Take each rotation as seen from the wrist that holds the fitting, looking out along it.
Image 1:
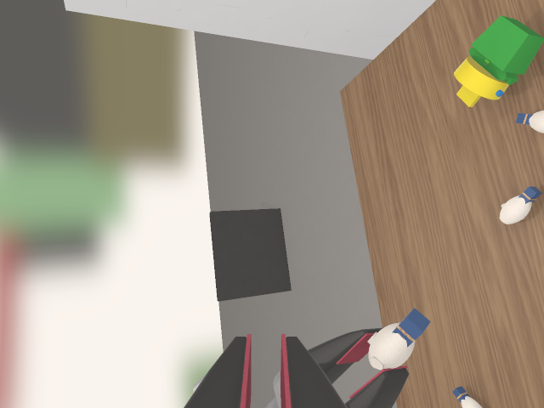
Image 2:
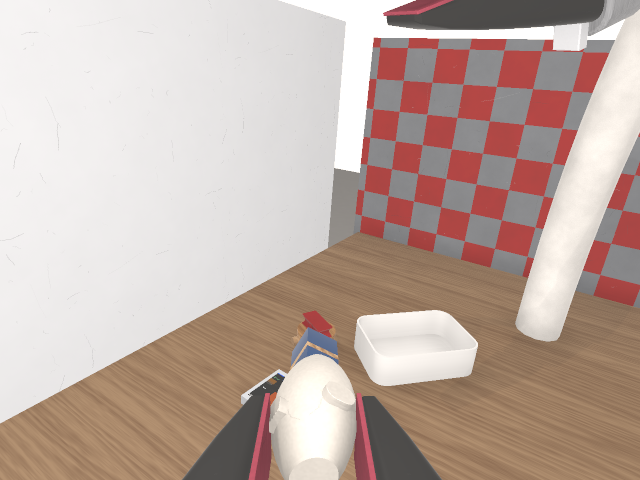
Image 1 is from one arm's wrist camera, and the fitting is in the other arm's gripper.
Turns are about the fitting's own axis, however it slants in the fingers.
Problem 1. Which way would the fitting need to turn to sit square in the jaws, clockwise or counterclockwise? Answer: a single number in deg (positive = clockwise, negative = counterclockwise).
-29

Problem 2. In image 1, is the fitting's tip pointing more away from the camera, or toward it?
toward
